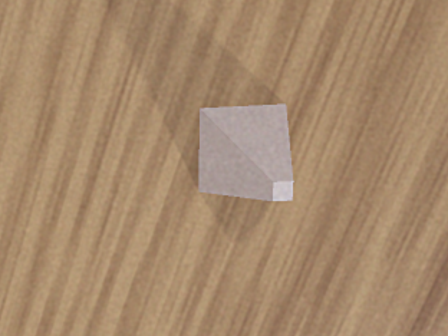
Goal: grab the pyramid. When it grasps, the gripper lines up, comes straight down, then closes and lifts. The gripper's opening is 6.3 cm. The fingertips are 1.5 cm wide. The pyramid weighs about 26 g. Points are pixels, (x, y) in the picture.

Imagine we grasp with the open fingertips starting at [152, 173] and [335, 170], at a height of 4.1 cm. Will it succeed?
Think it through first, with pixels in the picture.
Way in: clear.
The fingers overlap it by 2.3 cm from their tips.
Width at the pads: 1.5 cm
Once gripped, the pads press on it about 10° from head-on.
Weight: about 26 g
Center of mass: [252, 159], 0.1 cm horizontally from the middle of where it's gripped
The pads can hold that.
Answer: Yes
